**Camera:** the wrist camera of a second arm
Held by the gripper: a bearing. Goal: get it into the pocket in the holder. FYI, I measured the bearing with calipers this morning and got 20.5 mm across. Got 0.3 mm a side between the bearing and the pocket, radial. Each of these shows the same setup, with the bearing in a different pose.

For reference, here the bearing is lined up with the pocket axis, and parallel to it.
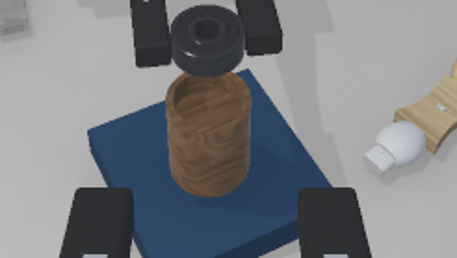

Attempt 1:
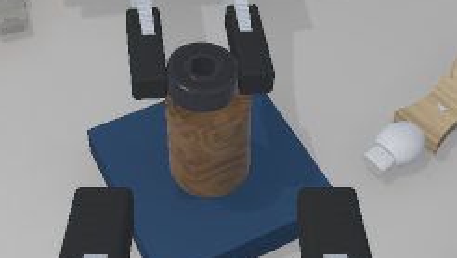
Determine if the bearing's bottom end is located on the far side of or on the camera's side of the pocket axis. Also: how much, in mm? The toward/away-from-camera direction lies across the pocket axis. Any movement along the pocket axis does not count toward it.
0 mm
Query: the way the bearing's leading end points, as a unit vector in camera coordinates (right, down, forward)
[-0.08, 0.78, 0.62]

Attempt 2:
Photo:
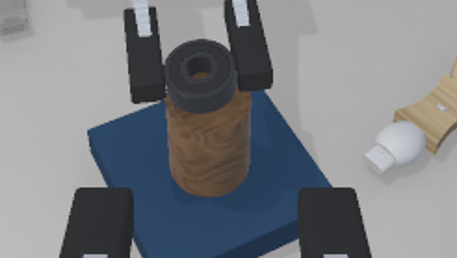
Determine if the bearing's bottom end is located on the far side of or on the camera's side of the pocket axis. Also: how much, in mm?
0 mm
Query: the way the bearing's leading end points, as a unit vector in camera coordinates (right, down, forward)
[0.08, 0.68, 0.73]

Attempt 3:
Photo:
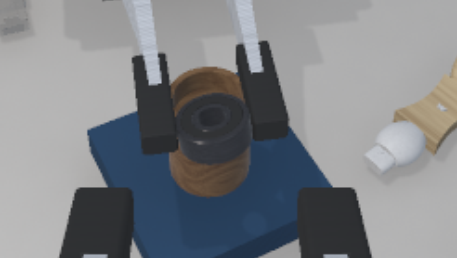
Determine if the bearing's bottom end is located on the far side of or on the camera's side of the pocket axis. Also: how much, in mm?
Camera's side, 16 mm
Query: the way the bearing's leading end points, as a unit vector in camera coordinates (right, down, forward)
[0.15, 0.85, 0.51]

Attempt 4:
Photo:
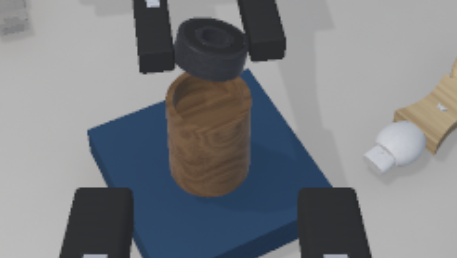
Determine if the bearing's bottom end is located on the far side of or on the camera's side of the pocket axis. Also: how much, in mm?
0 mm
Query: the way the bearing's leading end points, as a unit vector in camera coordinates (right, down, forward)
[-0.23, 0.88, 0.43]

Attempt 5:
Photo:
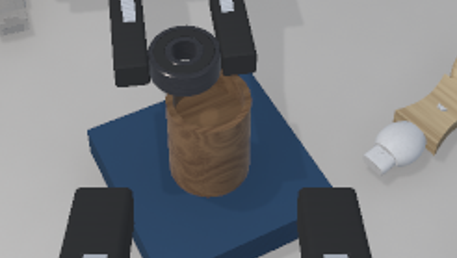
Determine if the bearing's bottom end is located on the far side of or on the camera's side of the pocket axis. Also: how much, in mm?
Far side, 3 mm
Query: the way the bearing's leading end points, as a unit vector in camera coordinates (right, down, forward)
[0.01, 0.76, 0.65]

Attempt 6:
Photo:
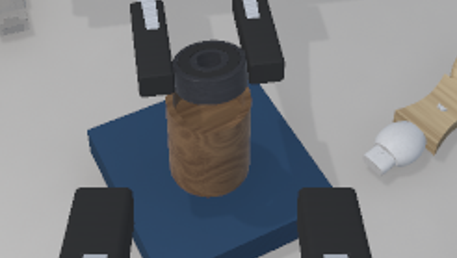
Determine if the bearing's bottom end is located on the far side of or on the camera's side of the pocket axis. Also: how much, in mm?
Camera's side, 5 mm
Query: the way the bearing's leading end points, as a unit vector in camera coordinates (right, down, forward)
[0.08, 0.89, 0.45]

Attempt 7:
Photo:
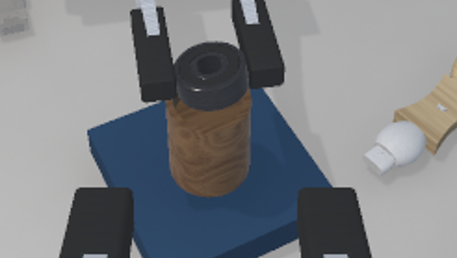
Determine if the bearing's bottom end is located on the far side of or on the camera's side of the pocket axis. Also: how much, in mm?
Camera's side, 3 mm
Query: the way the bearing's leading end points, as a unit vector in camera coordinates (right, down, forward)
[0.14, 0.81, 0.57]
